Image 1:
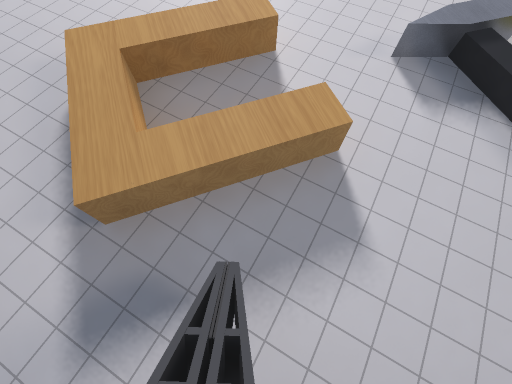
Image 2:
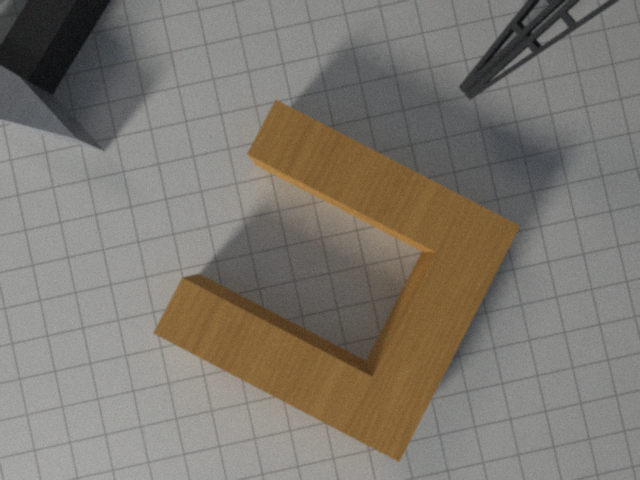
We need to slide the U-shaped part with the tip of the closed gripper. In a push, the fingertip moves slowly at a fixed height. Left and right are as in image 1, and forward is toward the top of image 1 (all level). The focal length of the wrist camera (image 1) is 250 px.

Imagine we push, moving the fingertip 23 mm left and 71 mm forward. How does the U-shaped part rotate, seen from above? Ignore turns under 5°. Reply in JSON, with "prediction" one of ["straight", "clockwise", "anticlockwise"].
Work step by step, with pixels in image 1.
The push goes from (228, 280) to (188, 129).
In image 1, it goes mostly up.
The center of mass is at (180, 92). Projected to the push's height, it's at (177, 82).
The push's line passes through the center of mass.
Pushing up, through the center of mass, slides it with almost no turn.
Answer: {"prediction": "straight"}

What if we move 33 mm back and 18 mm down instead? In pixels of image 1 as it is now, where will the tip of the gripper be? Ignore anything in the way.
(228, 378)

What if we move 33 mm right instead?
(317, 280)

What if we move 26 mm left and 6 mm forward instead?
(161, 264)
